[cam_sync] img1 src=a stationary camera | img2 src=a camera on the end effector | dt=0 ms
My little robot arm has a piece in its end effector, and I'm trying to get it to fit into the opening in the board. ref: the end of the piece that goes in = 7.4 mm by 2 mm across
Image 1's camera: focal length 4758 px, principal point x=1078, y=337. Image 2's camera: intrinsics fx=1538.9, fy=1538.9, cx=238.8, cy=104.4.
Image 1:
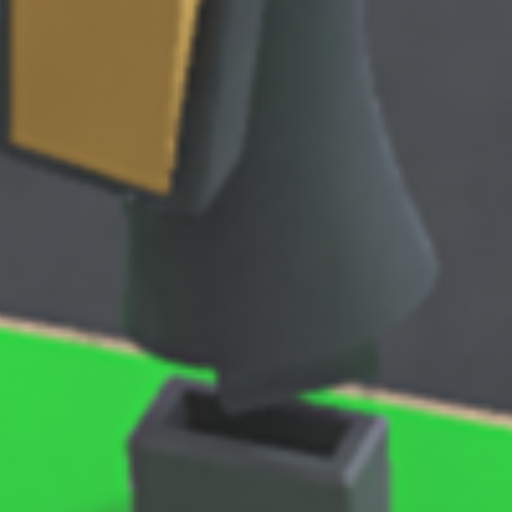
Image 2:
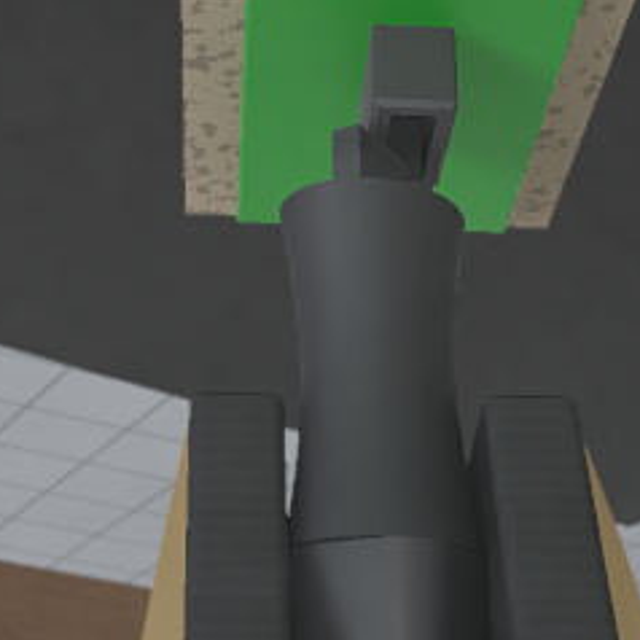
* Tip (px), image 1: x=299, y=385
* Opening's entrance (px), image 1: x=257, y=423
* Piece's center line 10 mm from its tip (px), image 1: x=264, y=210
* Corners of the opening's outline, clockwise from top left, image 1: x=184, y=387, x=355, y=421, x=331, y=459, x=159, y=425
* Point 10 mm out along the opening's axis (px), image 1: x=247, y=247
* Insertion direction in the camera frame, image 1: [-0.06, 0.80, 0.59]
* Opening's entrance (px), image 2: x=407, y=149
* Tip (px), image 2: x=369, y=146
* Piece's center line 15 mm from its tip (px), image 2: x=378, y=363
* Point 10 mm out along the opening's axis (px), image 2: x=411, y=282
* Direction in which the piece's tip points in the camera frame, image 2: [0.00, -0.89, 0.45]
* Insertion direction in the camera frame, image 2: [0.04, -0.83, 0.55]
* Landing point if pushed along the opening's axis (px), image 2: x=369, y=139
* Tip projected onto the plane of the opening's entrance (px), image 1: x=300, y=395
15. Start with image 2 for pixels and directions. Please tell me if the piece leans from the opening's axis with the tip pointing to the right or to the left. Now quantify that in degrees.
1° left
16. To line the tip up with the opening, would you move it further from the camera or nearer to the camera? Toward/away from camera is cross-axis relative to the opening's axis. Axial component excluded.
Further
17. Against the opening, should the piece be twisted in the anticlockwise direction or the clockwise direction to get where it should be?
clockwise
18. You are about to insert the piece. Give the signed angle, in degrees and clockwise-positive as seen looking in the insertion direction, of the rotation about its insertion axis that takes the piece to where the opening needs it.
+31°
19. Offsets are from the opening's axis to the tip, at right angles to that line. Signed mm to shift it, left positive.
-2.5 mm
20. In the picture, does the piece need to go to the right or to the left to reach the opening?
It needs to go to the right.
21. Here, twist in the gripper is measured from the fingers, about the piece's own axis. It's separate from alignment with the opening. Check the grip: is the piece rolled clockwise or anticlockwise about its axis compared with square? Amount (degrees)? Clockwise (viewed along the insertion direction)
31° anticlockwise
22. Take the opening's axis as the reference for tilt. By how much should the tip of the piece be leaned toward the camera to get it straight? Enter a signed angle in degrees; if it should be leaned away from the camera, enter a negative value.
-7°
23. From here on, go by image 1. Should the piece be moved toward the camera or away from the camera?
toward the camera
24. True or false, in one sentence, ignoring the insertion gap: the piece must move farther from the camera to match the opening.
False, it must not move farther from the camera.
